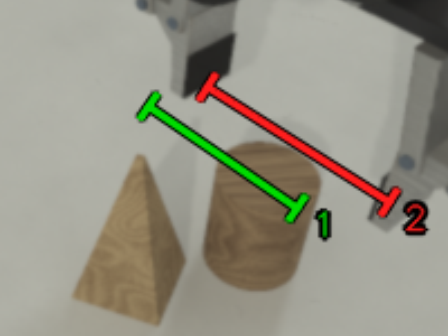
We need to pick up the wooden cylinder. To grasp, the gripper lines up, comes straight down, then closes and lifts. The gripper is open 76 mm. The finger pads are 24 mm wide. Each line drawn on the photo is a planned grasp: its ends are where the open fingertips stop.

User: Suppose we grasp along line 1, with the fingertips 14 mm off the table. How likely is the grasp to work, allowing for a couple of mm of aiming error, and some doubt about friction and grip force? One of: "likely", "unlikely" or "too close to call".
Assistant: unlikely
